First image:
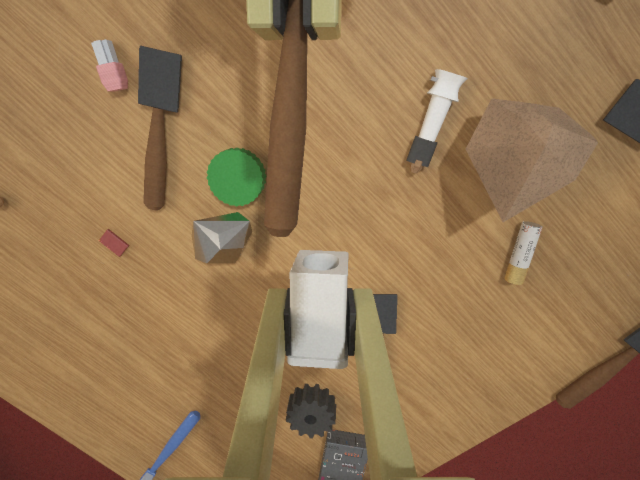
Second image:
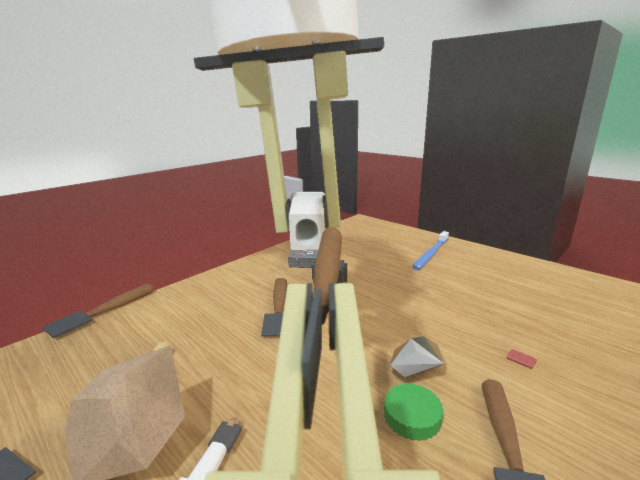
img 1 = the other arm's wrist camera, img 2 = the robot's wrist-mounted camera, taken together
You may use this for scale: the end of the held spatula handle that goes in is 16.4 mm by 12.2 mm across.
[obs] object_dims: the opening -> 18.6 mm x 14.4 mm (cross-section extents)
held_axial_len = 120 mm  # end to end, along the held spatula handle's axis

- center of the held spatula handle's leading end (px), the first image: (280, 233)
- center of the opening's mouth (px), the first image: (321, 261)
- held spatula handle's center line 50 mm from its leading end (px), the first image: (291, 96)
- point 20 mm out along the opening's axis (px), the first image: (321, 212)
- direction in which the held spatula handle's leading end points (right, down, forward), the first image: [-0.11, 0.94, 0.31]
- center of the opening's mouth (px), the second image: (306, 232)
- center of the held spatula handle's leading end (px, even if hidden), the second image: (332, 237)
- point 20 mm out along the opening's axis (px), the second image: (305, 245)
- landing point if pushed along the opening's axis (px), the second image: (331, 229)
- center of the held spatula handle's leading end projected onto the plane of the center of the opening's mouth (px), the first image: (280, 261)
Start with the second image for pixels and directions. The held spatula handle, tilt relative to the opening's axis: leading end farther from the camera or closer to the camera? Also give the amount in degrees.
0°
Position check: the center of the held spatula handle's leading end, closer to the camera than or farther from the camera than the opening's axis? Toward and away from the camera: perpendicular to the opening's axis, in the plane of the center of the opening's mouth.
closer
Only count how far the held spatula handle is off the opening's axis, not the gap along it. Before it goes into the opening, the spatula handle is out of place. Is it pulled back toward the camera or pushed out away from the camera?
Pulled back
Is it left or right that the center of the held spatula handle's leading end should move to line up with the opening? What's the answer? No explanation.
left
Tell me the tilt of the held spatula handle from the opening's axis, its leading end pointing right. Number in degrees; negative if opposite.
6
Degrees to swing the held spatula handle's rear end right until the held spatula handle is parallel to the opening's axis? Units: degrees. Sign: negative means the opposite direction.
6
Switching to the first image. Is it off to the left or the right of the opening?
left
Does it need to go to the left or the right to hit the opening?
right
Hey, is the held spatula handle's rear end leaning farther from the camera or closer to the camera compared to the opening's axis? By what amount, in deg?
closer, 1°
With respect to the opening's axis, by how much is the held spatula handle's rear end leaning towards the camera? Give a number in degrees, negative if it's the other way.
1
